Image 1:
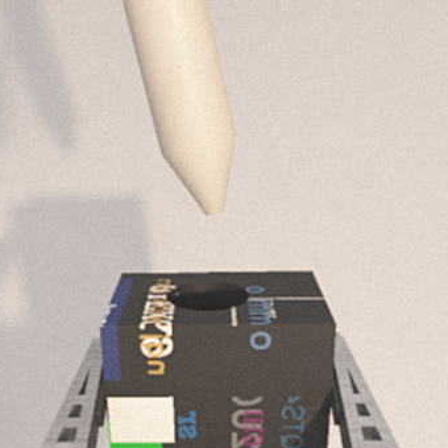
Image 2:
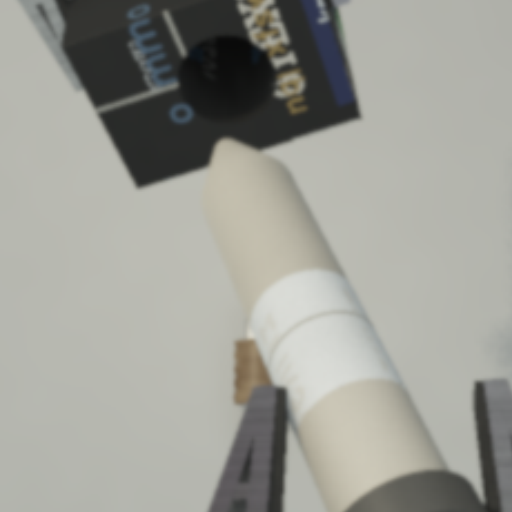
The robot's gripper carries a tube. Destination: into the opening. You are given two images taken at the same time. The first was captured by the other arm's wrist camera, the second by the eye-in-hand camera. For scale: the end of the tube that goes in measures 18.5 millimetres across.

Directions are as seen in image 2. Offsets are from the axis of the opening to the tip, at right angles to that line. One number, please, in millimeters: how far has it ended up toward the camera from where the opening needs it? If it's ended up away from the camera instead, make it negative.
-3 mm
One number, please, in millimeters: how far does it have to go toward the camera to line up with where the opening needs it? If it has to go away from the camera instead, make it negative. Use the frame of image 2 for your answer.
+3 mm
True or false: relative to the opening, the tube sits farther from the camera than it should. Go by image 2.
True
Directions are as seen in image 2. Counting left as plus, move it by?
-1 mm
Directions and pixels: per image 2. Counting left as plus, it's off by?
1 mm
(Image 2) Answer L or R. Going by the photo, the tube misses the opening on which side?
L
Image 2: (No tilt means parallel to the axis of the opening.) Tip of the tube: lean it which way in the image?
Right
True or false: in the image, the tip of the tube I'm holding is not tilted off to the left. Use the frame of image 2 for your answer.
False
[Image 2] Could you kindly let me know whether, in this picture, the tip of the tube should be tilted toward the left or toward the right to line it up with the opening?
The tip should be tilted toward the right.
